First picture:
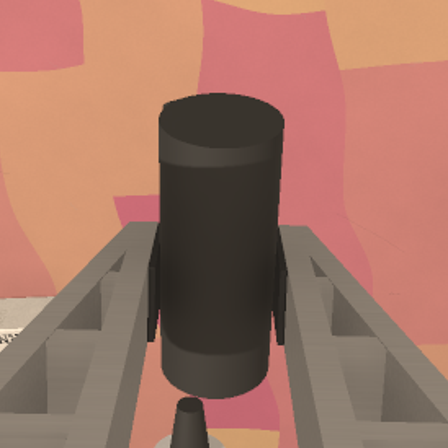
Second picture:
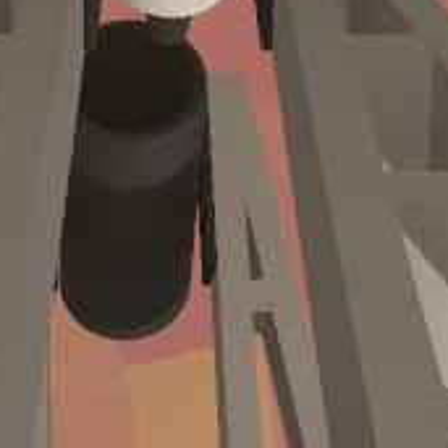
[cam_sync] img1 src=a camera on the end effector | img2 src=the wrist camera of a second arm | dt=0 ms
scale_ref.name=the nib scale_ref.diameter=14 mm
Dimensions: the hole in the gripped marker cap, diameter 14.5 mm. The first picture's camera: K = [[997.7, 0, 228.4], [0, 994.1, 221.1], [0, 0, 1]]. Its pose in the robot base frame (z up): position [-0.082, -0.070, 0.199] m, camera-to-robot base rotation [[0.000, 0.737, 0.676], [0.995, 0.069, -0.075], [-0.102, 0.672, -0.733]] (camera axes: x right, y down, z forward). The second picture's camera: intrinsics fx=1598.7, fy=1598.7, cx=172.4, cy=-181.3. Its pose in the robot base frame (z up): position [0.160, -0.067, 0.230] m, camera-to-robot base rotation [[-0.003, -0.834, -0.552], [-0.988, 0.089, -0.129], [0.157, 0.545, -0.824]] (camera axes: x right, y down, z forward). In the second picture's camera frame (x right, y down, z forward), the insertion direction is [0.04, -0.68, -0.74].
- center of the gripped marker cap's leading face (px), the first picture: [214, 364]
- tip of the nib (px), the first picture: [190, 404]
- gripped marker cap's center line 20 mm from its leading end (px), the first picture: [217, 258]
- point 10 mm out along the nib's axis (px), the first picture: [190, 353]
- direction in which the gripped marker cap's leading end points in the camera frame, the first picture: [-0.03, 0.85, 0.53]
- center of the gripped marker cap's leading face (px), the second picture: [130, 78]
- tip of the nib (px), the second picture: [167, 28]
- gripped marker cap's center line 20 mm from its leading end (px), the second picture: [127, 180]
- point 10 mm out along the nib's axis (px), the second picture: [164, 81]
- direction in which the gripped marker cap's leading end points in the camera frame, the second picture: [0.04, -0.72, -0.69]
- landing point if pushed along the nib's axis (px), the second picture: [131, 33]
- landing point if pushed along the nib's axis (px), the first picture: [213, 406]
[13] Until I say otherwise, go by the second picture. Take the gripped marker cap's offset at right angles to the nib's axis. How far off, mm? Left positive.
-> 3.8 mm
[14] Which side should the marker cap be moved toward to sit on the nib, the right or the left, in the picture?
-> right
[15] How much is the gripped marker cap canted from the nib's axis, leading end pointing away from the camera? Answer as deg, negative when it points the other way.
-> 3
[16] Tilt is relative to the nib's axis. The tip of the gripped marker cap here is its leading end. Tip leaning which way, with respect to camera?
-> Away from the camera.
